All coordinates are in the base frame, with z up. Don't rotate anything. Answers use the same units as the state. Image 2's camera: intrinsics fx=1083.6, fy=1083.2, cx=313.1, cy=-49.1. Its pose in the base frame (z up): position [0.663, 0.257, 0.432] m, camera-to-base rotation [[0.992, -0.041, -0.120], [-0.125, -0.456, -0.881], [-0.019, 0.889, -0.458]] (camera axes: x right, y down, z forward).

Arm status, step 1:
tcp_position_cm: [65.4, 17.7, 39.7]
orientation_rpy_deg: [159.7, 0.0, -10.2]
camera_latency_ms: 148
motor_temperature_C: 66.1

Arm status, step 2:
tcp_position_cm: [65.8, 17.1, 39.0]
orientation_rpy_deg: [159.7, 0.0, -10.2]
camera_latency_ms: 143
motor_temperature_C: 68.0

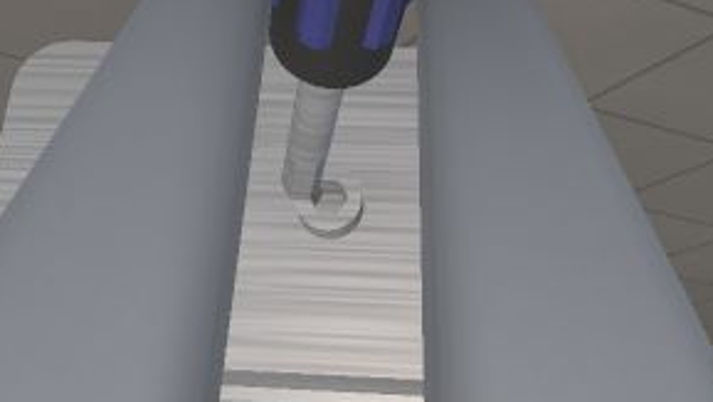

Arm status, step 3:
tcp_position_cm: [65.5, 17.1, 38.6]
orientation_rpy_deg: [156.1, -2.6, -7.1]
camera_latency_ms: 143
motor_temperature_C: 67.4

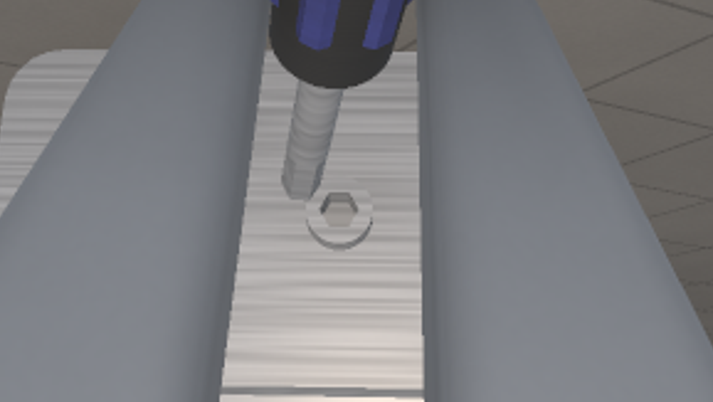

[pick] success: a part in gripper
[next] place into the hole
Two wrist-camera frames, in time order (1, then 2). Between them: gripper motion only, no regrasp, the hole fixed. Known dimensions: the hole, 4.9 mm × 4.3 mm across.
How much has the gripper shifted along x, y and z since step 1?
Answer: [0.1, -0.6, -1.1]
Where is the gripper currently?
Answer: [65.5, 17.1, 38.6]
